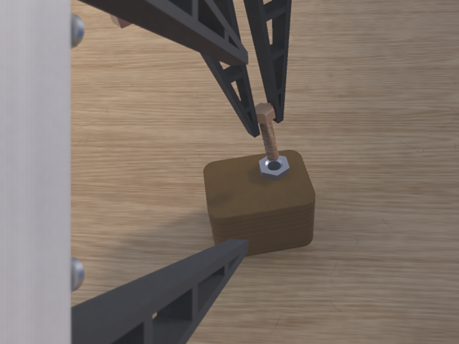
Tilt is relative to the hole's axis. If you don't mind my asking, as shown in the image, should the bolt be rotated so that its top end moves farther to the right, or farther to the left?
Its top end should move 7.6° farther to the right.
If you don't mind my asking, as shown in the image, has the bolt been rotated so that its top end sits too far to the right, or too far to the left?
Its top end sits 7.6° too far to the left.
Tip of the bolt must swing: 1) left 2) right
1
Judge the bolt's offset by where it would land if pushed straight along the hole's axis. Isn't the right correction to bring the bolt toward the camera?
No
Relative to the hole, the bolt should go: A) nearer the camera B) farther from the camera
B
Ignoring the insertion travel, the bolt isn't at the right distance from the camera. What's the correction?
Move it farther from the camera.
